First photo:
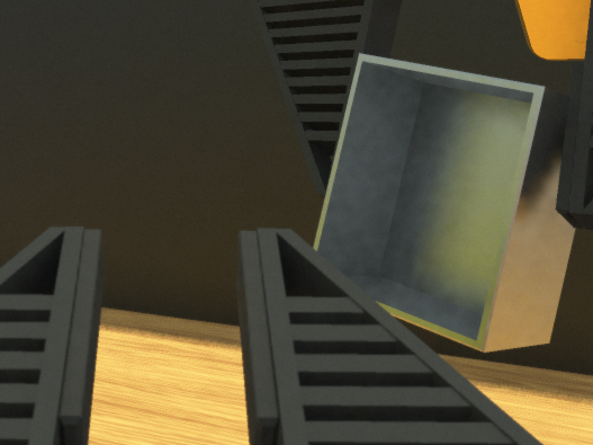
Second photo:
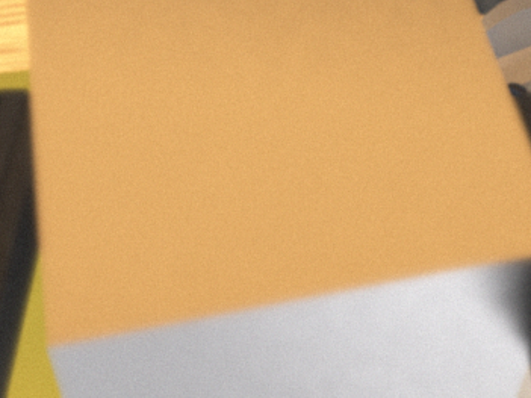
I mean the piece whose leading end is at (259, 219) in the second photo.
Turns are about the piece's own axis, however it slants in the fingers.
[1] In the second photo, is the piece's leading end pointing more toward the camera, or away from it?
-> away

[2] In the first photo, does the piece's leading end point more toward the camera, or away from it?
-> toward

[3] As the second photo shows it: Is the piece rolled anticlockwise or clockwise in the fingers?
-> anticlockwise
